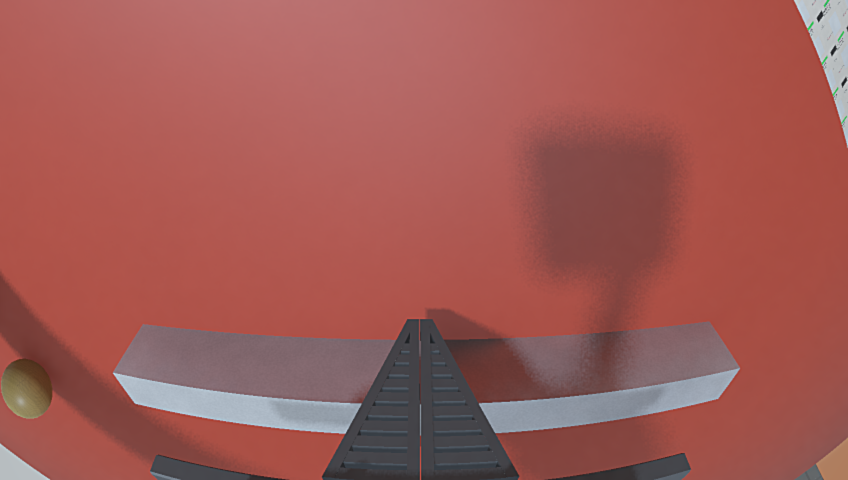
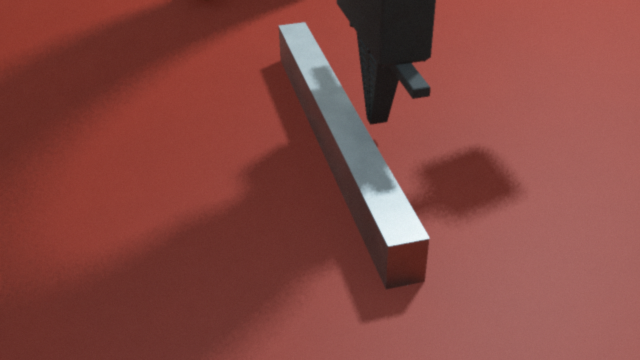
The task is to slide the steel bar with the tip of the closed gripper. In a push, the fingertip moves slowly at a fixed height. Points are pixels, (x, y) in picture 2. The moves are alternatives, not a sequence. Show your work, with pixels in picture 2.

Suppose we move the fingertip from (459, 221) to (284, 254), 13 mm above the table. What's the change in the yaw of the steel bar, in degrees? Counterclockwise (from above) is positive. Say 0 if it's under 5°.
Center of mass: (336, 127)
Looking along the push, its line passes 100 mm left of the center of mass.
Pushing on the left turns it clockwise.
Answer: -26

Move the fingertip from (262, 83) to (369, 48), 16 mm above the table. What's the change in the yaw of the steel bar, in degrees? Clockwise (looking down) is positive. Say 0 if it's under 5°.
Center of mass: (336, 127)
Looking along the push, its line passes 73 mm left of the center of mass.
Pushing on the left turns it clockwise.
Answer: 25
